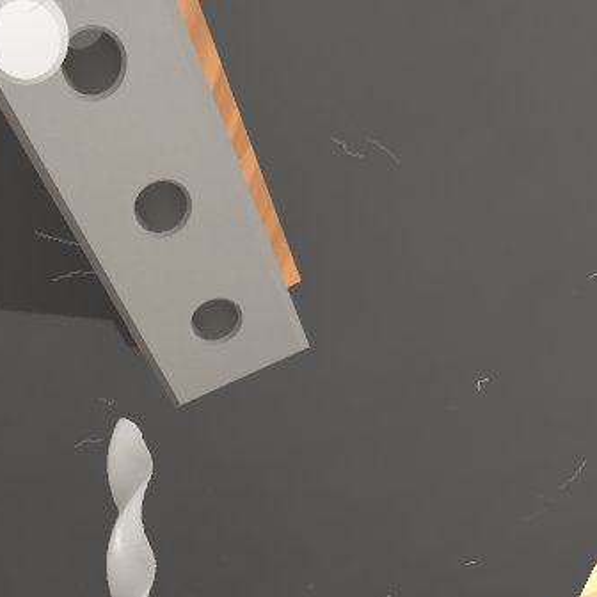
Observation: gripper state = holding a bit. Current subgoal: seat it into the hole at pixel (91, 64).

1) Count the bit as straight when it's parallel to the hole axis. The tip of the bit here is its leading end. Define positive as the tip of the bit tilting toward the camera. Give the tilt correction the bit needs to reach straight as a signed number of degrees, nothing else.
-9
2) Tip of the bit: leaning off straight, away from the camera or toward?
Toward
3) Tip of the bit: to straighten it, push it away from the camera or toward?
Away
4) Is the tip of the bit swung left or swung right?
It's swung right.
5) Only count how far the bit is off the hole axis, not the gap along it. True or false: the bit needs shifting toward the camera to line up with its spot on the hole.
True
